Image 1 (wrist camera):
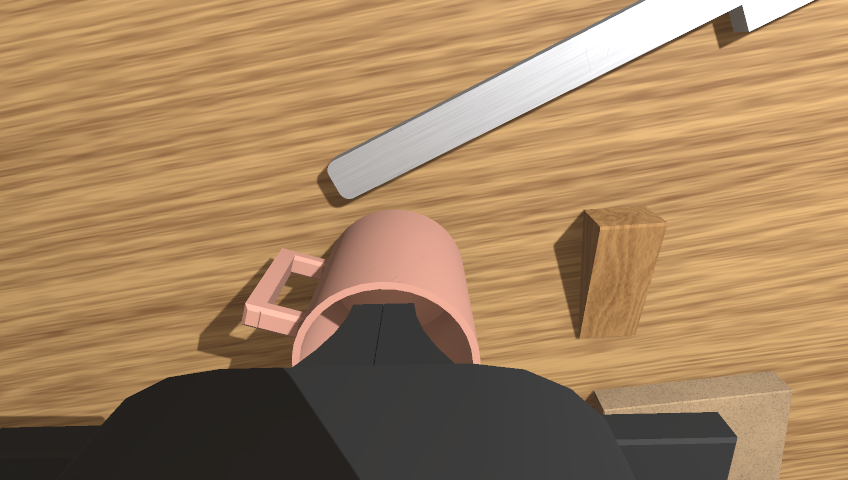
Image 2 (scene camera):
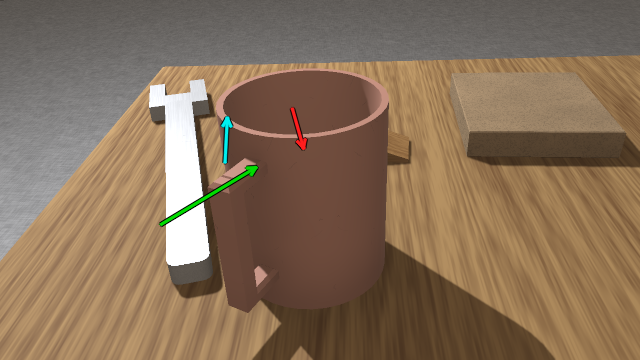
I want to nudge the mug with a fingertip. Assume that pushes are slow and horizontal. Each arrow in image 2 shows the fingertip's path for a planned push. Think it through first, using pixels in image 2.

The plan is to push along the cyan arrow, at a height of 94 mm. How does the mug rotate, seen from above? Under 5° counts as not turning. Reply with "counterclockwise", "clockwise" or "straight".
Center of mass: [303, 201]
Path: [225, 162] to [227, 118]
Looking along the push, its line passes 36 mm left of the center of mass.
Pushing on the left turns it clockwise.
Answer: clockwise
